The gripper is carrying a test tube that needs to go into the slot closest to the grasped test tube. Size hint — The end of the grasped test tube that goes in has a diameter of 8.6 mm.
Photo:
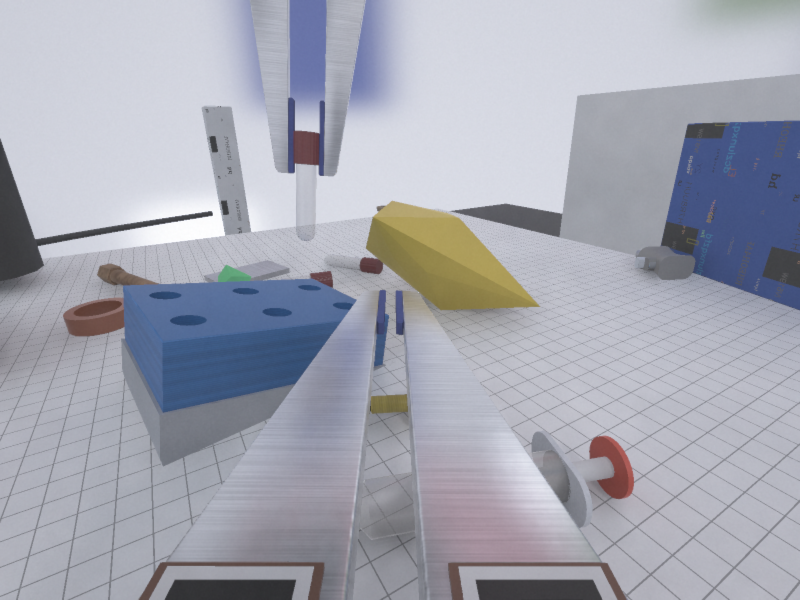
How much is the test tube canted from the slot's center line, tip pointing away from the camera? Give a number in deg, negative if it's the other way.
1
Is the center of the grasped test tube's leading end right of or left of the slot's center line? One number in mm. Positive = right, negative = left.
-3
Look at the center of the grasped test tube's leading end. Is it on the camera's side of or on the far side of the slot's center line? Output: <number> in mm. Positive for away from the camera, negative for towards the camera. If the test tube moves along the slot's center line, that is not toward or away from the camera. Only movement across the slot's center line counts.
-2
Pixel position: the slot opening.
(309, 287)
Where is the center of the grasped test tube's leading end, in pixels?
(305, 240)
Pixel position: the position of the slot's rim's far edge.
(309, 285)
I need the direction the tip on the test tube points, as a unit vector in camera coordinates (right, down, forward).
[-0.07, 0.96, 0.28]
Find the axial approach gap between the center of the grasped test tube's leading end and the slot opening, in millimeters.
22
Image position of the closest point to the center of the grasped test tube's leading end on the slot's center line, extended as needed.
(313, 241)
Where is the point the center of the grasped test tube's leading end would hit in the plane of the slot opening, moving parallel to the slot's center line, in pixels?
(302, 288)
